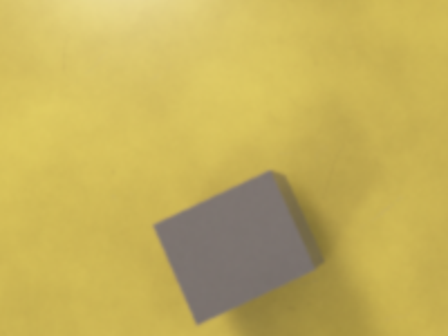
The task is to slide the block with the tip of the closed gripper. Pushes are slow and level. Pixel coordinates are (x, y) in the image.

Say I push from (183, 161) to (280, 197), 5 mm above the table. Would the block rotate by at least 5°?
Yes.
